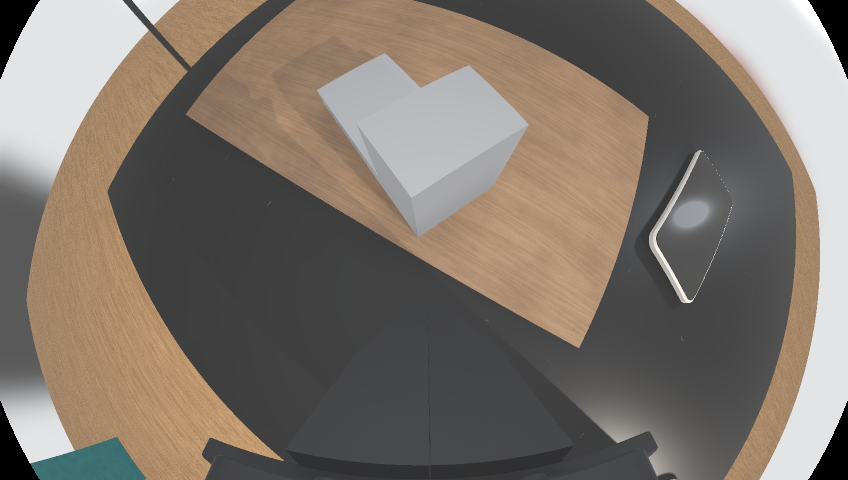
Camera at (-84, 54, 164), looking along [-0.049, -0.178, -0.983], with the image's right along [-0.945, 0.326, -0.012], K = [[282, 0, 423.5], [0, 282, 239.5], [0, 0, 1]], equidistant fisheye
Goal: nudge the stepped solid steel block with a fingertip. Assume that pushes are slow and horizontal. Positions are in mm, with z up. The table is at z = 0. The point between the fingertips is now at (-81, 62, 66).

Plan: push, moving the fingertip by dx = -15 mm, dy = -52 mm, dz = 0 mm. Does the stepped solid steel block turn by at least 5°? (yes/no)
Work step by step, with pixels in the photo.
The push goes from (427, 317) to (419, 171).
In the photo, it goes mostly up.
The center of mass is at (416, 140). Projected to the push's height, it's at (413, 94).
The push's line passes through the center of mass.
Pushing up, through the center of mass, slides it with almost no turn.
Answer: no
